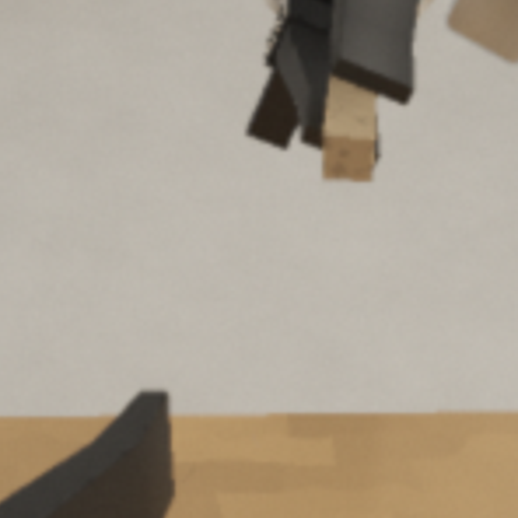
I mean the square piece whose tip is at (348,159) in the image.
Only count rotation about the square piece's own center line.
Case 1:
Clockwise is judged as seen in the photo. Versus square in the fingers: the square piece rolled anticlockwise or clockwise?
anticlockwise
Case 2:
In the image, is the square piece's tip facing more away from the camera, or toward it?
toward
